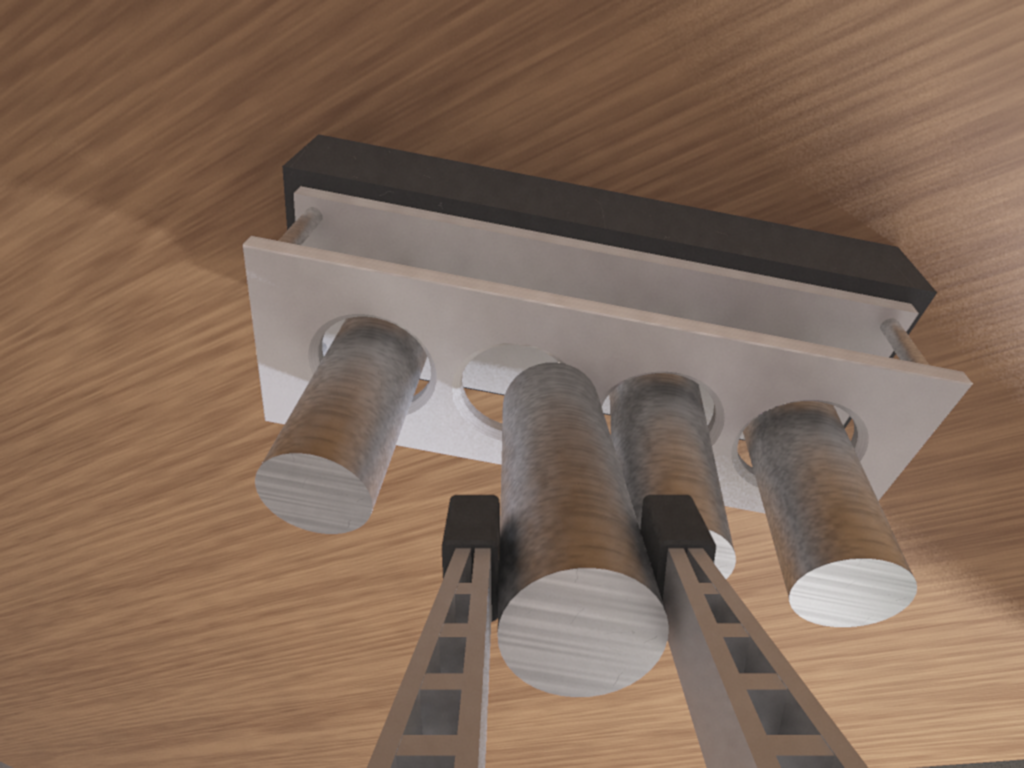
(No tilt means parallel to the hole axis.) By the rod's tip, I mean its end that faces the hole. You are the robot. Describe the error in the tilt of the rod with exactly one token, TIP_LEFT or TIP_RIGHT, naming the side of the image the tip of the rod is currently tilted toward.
TIP_LEFT

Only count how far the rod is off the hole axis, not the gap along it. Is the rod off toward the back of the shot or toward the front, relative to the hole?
Toward the front

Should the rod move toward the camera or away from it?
away

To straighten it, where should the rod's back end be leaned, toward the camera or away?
It should be leaned away from the camera.

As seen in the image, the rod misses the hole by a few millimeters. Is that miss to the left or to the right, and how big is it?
To the right, 9.7 mm
